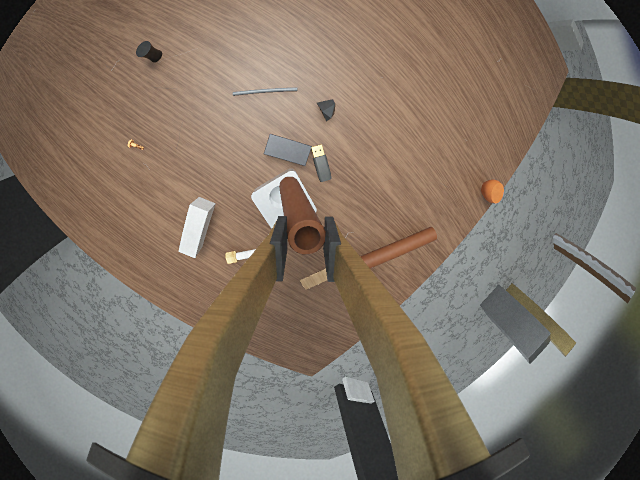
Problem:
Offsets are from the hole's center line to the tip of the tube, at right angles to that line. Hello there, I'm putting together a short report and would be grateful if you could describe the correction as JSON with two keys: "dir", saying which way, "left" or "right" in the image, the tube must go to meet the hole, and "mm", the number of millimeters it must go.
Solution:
{"dir": "left", "mm": 8.9}

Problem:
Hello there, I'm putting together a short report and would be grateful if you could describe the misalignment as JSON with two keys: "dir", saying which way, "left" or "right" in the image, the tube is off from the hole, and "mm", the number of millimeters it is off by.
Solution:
{"dir": "right", "mm": 8.9}

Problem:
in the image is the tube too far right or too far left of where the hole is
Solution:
too far right

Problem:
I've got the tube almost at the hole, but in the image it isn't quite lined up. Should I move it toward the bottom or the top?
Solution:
bottom

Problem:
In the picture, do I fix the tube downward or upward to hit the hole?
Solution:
Fix it downward in the picture.

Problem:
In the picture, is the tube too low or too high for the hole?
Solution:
It's too high in the picture.

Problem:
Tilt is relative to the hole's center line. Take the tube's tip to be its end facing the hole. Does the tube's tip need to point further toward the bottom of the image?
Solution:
Yes

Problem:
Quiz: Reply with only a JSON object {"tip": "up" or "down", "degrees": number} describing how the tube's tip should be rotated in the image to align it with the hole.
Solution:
{"tip": "down", "degrees": 2}

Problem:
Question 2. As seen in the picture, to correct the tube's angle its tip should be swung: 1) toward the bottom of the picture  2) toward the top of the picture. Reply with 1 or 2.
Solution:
1

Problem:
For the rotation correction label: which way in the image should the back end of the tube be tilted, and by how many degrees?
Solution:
Left, 2°
